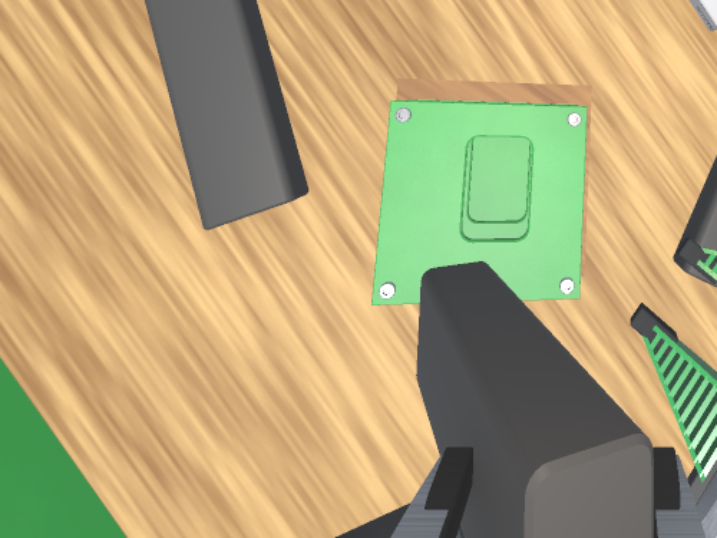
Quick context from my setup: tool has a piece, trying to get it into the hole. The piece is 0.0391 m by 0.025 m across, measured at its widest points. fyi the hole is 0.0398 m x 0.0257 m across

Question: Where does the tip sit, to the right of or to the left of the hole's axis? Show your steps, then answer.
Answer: Tip at [454, 320], hole at [497, 188]
Gap along the axis ≈ 10.0 mm
Pushed straight in, it lands at [456, 309]
Its miss has a component of 36.5 px to the left
Scale that way ≈ 2.64 px/mm
Offset = 36.5 / 2.64 = 13.8 mm
Final answer: left

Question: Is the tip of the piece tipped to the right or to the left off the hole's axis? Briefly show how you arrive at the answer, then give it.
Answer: Tip at [454, 320]
50 mm back along its center line: [489, 384]
If it were straight, that would be at [434, 393]
The difference has a component of 54.3 px to the right
At about 3.72 px/mm, that's 54.3 / 3.72 = 14.6 mm
Its back end leans asin(14.6 / 50) = 17° that way, so its tip points to the left
Final answer: left

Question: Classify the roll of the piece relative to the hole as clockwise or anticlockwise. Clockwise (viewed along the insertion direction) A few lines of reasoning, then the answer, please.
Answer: Across its tip, its midline runs from [421, 326] to [484, 314]
Matched to the hole, that would run from [421, 324] to [484, 315]
So it's rolled about 2° anticlockwise
Final answer: anticlockwise

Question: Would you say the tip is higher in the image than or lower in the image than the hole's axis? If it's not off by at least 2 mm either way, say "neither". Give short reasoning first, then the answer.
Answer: Tip at [454, 320], hole at [497, 188]
Gap along the axis ≈ 10.0 mm
Pushed straight in, it lands at [456, 309]
Its miss has a component of 119.5 px toward the bottom of the picture
Scale that way ≈ 2.69 px/mm
Offset = 119.5 / 2.69 = 44.4 mm
Final answer: lower
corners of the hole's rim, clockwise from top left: [468, 136], [532, 137], [527, 240], [460, 241]
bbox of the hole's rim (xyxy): [460, 136, 532, 241]
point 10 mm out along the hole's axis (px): [496, 192]
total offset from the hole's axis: 46.5 mm
